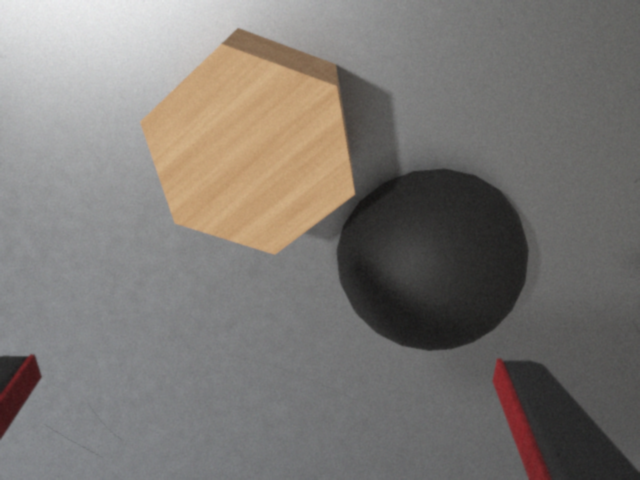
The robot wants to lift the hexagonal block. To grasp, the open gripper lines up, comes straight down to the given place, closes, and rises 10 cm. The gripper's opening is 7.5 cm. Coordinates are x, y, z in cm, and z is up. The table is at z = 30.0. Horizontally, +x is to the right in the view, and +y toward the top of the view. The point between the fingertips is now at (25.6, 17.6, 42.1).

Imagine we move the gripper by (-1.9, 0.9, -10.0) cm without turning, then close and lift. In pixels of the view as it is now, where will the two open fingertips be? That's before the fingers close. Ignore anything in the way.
(119, 128) and (355, 129)

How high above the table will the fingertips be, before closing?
2.1 cm

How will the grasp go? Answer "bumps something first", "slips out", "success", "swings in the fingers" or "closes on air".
success

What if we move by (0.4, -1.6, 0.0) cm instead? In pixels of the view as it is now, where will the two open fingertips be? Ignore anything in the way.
(83, 435) and (503, 439)

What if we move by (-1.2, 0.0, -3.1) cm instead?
(50, 268) and (400, 270)

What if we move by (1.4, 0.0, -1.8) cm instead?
(154, 303) and (543, 306)
